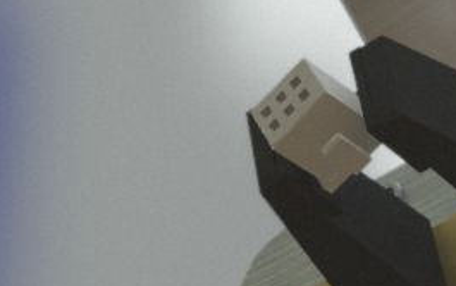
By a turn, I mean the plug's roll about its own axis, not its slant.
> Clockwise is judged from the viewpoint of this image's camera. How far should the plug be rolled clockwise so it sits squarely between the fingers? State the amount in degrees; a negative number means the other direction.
17.8
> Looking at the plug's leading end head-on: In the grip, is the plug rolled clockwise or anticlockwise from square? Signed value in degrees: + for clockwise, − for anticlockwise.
-17.8
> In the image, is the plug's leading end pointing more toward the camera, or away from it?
Toward
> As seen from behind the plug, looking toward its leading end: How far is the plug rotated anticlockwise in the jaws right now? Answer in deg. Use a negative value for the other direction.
-17.8
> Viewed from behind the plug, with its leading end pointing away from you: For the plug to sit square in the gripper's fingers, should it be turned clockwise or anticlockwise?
Anticlockwise
